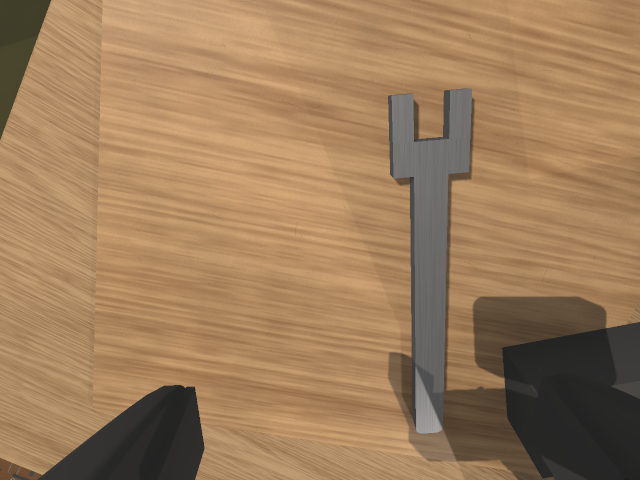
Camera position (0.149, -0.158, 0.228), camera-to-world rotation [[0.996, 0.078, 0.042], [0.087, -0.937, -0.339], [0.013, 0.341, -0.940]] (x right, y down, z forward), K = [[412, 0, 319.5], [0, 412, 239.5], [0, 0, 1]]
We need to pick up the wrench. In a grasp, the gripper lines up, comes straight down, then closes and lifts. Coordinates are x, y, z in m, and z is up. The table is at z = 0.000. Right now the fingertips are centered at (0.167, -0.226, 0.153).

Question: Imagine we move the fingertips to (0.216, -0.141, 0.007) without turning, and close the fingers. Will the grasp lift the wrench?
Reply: No.
